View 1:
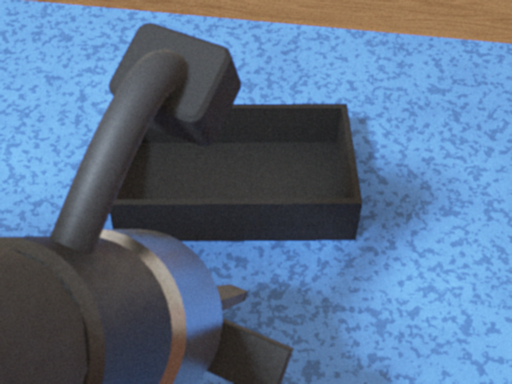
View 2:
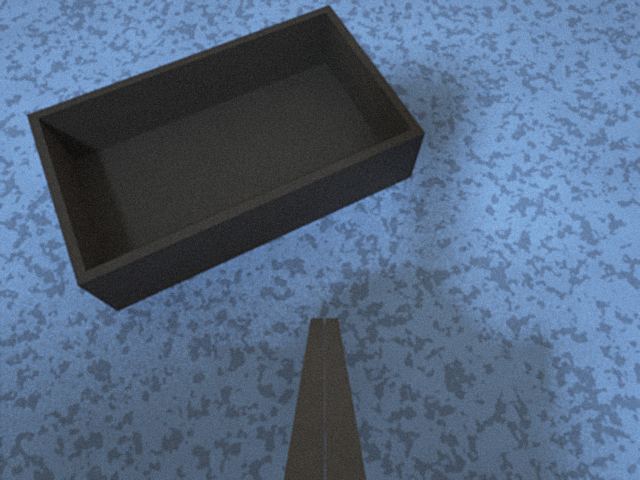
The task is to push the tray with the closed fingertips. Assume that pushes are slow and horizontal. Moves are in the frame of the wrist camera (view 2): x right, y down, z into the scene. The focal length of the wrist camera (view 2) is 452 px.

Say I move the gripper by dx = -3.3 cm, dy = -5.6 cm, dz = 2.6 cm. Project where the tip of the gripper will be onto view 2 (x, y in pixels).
[248, 185]

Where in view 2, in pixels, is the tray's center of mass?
[232, 154]

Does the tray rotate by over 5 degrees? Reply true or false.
false
